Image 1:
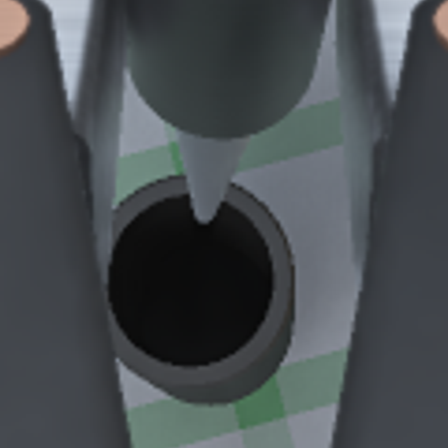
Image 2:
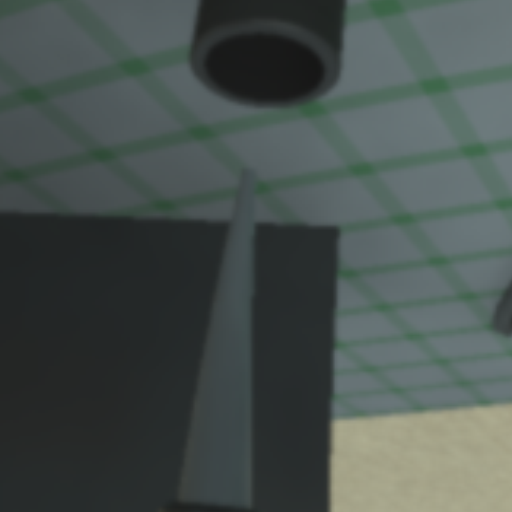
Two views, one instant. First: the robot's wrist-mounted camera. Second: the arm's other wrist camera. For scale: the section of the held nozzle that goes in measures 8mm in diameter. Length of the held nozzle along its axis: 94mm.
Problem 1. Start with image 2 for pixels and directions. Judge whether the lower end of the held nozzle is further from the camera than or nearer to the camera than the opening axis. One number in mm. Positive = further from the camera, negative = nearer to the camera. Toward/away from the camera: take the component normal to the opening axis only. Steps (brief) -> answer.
Leading end at (249, 170), opening at (264, 69)
Gap along the axis ≈ 11.1 mm
Pushed straight in, it lands at (258, 89)
Its miss has a component of 21.0 px further from the camera
Scale that way ≈ 4.71 px/mm
Offset = 21.0 / 4.71 = 4.5 mm
Answer: 4.5

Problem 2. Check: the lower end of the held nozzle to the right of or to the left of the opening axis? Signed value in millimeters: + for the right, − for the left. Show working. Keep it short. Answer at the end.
Leading end at (249, 170), opening at (264, 69)
Gap along the axis ≈ 11.1 mm
Pushed straight in, it lands at (258, 89)
Its miss has a component of 4.0 px to the left
Scale that way ≈ 8.4 px/mm
Offset = 4.0 / 8.4 = 0.5 mm
Answer: -0.5

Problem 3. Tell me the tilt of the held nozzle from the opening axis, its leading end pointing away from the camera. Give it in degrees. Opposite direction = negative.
-9

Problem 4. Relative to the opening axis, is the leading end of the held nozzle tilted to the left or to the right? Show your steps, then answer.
Leading end at (249, 170)
30 mm back along its center line: (220, 432)
If it were straight, that would be at (228, 425)
The difference has a component of 7.8 px to the left
At about 9.38 px/mm, that's 7.8 / 9.38 = 0.8 mm
Its rear end leans asin(0.8 / 30) = 2° that way, so its leading end points to the right
Answer: Right

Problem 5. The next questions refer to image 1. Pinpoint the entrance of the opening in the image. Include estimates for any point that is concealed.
(190, 279)

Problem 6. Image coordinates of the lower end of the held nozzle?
(204, 212)

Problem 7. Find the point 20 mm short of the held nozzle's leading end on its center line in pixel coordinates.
(212, 137)

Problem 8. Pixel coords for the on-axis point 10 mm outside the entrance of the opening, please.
(183, 267)

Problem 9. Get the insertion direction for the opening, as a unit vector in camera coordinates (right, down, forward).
[0.03, 0.35, 0.93]

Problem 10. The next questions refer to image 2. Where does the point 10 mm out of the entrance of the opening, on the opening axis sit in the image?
(256, 143)

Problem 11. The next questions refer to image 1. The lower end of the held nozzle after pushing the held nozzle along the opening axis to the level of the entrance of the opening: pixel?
(210, 229)

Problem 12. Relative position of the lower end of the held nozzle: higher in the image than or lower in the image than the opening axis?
Higher

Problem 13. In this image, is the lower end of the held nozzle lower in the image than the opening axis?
No
